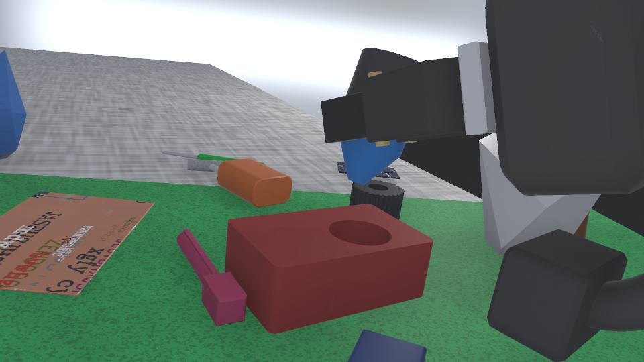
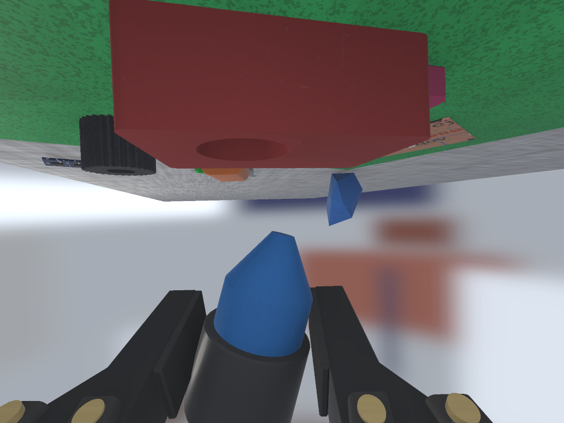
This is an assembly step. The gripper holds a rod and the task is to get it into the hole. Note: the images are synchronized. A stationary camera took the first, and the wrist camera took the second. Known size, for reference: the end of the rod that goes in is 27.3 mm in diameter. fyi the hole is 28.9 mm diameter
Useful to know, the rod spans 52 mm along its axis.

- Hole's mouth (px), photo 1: (360, 232)
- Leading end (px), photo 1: (356, 182)
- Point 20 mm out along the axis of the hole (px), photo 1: (366, 190)
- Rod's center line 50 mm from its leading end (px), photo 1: (397, 67)
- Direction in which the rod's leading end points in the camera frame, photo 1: [-0.34, 0.94, 0.09]
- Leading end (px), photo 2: (283, 234)
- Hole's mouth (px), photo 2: (243, 151)
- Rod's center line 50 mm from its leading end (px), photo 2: (241, 393)
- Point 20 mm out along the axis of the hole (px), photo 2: (246, 214)
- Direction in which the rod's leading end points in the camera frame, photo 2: [0.25, -0.97, 0.01]
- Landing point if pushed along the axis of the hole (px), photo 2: (280, 147)
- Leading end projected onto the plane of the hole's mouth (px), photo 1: (347, 239)

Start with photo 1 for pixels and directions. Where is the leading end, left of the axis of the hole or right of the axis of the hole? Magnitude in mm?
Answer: Left, 5 mm

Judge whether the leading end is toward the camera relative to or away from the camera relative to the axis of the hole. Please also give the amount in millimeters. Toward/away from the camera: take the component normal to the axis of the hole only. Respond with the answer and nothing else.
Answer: Toward, 11 mm

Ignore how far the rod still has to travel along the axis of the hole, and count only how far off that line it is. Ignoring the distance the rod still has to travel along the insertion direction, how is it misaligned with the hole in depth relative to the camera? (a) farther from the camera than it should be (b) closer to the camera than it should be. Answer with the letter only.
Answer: b

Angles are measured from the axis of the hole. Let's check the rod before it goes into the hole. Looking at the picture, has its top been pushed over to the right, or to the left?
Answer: Right

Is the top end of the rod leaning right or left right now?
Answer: Right

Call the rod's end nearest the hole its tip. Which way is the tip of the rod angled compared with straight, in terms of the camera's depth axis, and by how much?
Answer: Toward the camera, 12.2°

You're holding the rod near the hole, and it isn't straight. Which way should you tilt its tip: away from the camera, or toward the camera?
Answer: away
